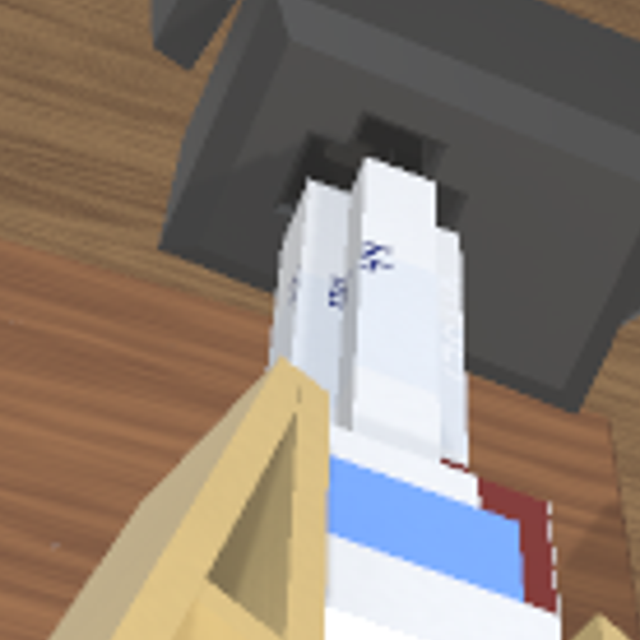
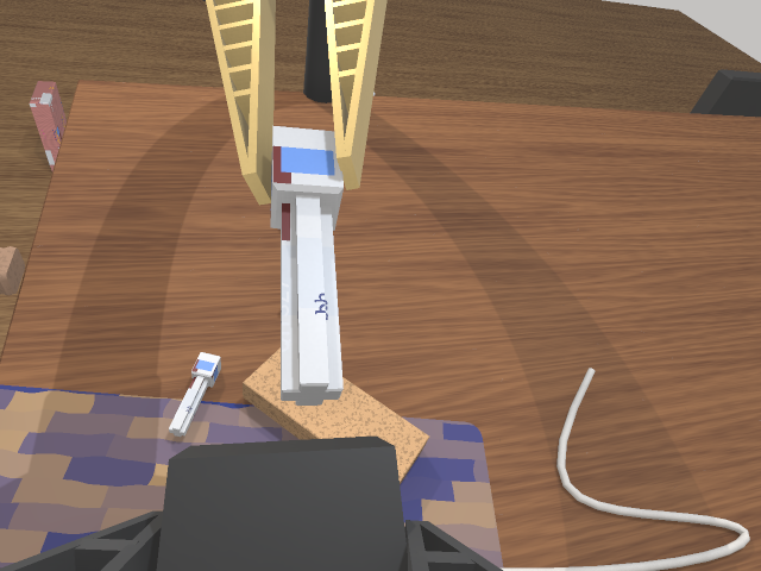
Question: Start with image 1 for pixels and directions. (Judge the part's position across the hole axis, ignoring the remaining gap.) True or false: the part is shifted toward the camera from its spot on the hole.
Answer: True

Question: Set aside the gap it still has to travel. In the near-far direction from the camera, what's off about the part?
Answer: It's too near the camera.

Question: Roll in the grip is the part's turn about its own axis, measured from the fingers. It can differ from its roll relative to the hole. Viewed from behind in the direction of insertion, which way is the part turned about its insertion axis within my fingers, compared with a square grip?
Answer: Anticlockwise

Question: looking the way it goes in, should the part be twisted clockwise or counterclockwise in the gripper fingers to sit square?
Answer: clockwise

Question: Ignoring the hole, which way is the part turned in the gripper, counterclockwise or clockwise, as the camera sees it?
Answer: It's turned counterclockwise in the gripper.
